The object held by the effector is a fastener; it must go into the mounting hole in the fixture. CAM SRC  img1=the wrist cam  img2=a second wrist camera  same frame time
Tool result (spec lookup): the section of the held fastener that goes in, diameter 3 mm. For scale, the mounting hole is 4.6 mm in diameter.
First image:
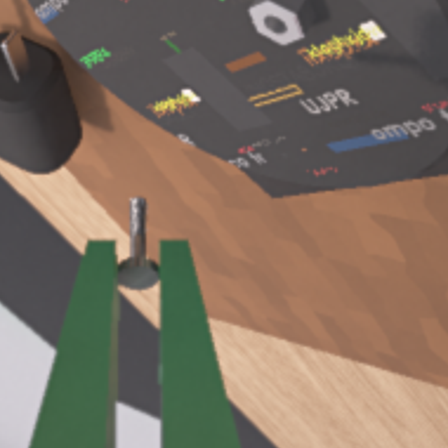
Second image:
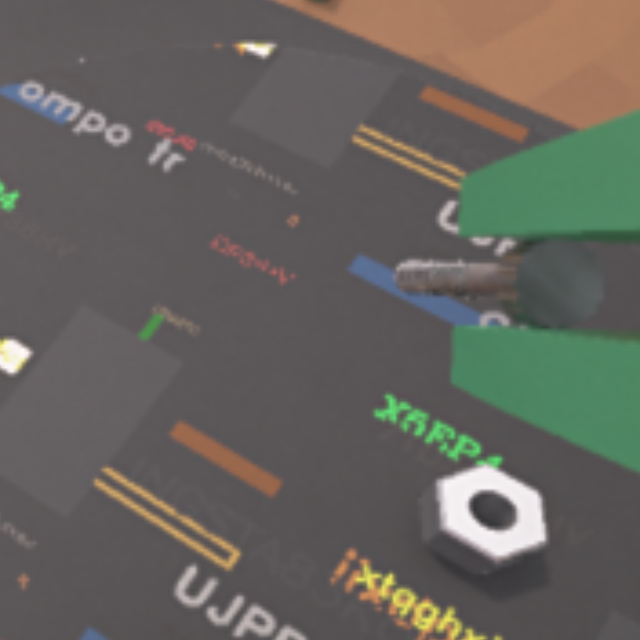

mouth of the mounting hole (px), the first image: (275, 24)
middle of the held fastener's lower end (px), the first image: (138, 201)
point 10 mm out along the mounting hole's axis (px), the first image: (249, 66)
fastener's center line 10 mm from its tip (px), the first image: (138, 247)
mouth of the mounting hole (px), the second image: (493, 510)
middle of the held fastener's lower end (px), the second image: (409, 277)
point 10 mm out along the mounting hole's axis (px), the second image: (538, 475)
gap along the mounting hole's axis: 34 mm
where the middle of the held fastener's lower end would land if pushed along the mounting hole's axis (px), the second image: (290, 427)
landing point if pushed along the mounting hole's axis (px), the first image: (226, 62)
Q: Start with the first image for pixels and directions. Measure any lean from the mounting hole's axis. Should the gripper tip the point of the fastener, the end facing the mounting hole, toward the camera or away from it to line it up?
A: Toward the camera
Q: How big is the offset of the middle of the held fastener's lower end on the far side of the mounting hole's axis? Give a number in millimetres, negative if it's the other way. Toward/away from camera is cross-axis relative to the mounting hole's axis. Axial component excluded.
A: +19
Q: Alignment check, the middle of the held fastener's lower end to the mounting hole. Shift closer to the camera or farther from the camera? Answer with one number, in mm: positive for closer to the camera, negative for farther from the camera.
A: +19
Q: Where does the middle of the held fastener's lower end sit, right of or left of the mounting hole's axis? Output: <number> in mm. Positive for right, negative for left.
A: -4
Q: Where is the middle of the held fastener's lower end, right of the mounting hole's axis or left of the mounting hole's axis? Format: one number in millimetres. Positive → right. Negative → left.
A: -4
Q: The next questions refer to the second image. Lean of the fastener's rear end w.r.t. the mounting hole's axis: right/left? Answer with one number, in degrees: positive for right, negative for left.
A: +11
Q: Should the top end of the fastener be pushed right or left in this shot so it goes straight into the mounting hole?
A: Left.
